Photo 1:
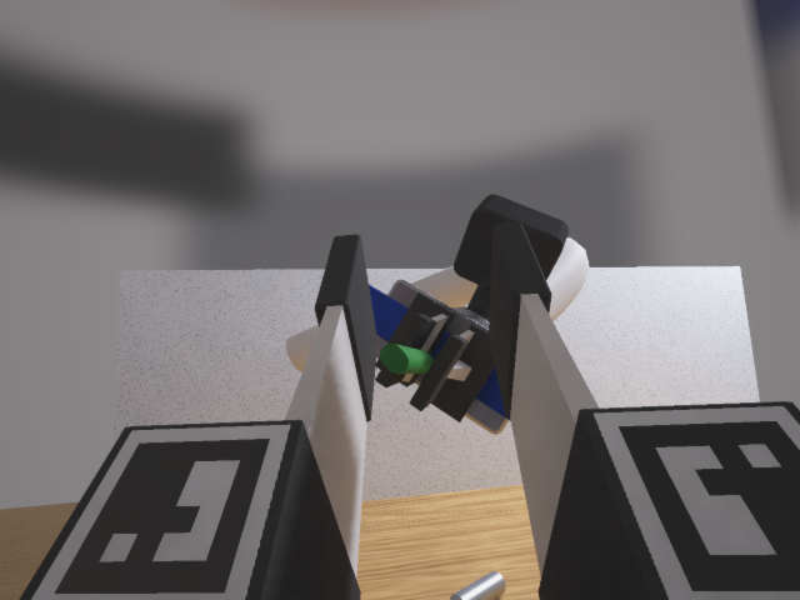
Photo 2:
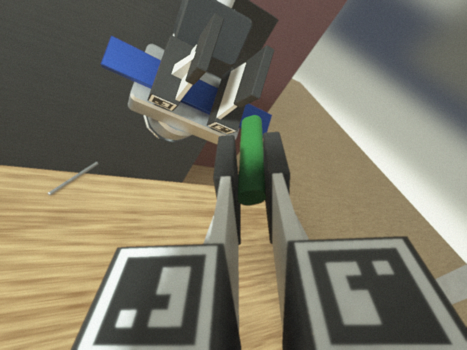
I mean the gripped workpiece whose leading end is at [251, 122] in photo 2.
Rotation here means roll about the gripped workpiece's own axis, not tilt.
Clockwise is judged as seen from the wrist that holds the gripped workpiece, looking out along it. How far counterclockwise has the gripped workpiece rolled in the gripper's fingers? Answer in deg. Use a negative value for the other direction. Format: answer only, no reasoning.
14.8
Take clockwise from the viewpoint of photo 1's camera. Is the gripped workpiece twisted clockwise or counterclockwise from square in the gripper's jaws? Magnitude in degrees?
14.8° clockwise
